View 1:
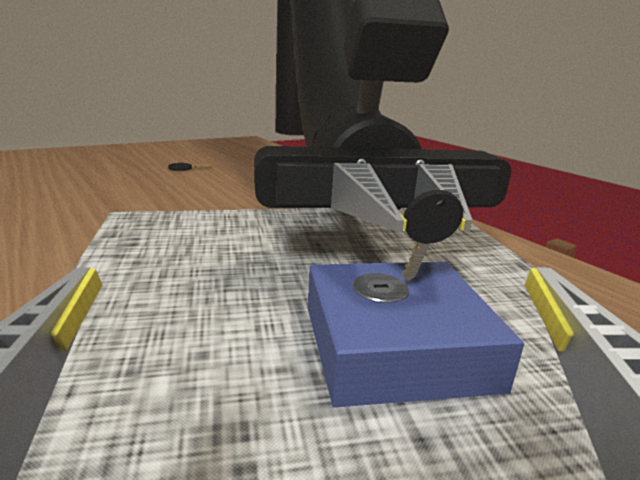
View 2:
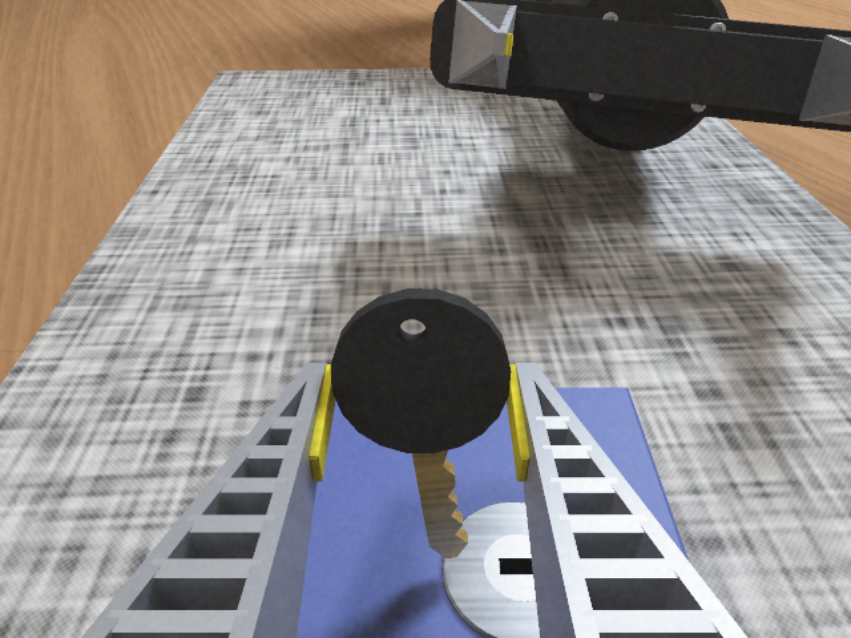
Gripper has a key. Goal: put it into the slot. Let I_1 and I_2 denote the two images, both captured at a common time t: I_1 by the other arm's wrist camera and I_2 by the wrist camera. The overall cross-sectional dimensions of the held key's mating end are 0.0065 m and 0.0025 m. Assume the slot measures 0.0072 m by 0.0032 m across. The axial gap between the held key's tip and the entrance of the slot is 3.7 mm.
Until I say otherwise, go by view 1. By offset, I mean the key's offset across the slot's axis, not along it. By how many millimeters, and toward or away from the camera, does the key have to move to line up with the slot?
4.1 mm toward the camera.

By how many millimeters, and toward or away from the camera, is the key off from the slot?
4.1 mm away from the camera.

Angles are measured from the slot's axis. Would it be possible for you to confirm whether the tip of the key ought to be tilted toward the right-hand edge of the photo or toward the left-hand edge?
It ought to be tilted toward the right-hand edge.

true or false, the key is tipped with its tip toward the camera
false

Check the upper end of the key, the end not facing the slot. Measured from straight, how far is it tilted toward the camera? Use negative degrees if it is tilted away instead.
8.9°

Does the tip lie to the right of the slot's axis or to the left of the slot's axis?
Right

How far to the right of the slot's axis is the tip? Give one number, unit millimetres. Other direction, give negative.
+11.4
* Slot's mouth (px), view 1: (380, 286)
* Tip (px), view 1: (406, 278)
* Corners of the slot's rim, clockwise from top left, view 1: (372, 284), (387, 284), (389, 287), (374, 287)
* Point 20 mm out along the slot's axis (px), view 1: (385, 247)
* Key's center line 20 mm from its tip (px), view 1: (420, 245)
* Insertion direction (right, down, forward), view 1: [-0.05, 0.92, 0.39]
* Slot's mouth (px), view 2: (520, 566)
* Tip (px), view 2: (450, 552)
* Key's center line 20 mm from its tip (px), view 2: (435, 458)
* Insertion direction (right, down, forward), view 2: [0.00, 0.78, 0.62]
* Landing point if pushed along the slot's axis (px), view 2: (450, 564)
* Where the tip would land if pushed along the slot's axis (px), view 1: (405, 285)
